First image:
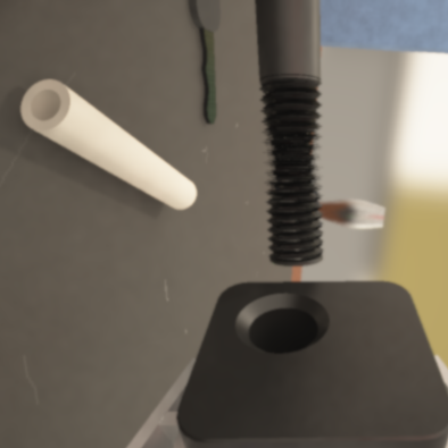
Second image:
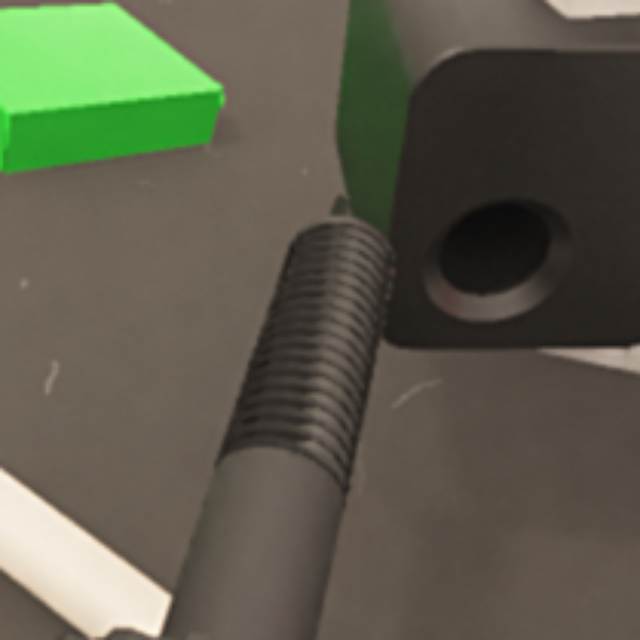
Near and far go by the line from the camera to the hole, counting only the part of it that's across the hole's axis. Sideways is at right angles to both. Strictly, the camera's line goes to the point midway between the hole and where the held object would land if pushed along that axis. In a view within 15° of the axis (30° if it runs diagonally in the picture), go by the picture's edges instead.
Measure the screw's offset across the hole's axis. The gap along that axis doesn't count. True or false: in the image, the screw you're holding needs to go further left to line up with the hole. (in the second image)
False

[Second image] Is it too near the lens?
Yes

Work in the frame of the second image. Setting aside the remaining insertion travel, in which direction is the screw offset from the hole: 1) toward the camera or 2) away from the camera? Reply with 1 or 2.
1

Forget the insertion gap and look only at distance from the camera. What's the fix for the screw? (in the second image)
Move it away from the camera.

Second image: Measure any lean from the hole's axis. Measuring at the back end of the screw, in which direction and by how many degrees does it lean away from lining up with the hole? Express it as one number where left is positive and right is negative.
+15°
